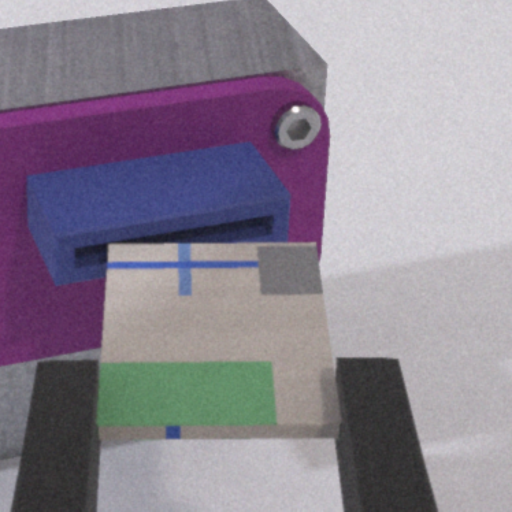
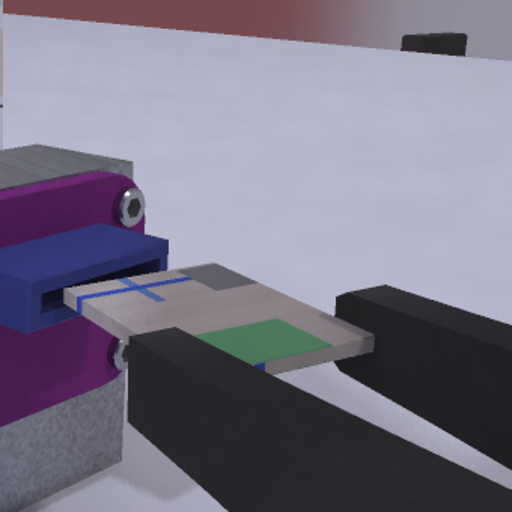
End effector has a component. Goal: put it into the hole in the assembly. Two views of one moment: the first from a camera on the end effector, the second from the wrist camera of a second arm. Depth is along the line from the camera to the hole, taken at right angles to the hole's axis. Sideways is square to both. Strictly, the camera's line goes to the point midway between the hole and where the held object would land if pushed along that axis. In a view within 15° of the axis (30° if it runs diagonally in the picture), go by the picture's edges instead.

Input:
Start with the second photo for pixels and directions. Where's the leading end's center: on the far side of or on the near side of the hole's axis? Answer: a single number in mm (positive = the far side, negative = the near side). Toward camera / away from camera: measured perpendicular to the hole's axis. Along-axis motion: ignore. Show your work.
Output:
The second photo: leading end at (140, 281), hole at (103, 284)
The first photo: leading end at (212, 250), hole at (175, 241)
Let g be the gap along the axis, d the offset away from the second photo's camera, and s the offset downward in the second photo
s ≈ -1.8 mm
In the second photo it looks 4.7 mm out along the axis: 0.78 g + 0.62 d = 4.7
In the first photo it looks 3.1 mm across the axis (right is positive): 0.65 d - 0.76 s = 3.1
Solving: g = 3.9 mm, d = 2.7 mm
=> 2.7

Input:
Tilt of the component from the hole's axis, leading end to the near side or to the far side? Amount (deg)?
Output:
far side, 17°

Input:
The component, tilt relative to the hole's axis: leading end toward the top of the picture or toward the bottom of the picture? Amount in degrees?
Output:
up, 7°

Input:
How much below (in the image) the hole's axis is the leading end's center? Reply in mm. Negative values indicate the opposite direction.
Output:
-1.8

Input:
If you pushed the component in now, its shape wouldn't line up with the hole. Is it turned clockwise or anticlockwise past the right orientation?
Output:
It's turned anticlockwise past it.

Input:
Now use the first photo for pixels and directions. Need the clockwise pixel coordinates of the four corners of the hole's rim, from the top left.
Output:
(74, 248), (273, 214), (272, 234), (74, 268)

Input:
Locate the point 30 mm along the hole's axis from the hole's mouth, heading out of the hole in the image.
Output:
(270, 395)

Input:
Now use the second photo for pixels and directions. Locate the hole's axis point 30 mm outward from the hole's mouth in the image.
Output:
(293, 341)

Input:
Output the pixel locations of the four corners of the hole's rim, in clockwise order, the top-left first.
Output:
(41, 293), (160, 257), (159, 276), (40, 314)

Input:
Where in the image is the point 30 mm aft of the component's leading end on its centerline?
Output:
(280, 356)

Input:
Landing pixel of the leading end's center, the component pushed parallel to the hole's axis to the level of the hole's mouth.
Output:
(118, 275)

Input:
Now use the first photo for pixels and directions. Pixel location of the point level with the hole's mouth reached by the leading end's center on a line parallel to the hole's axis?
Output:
(200, 232)
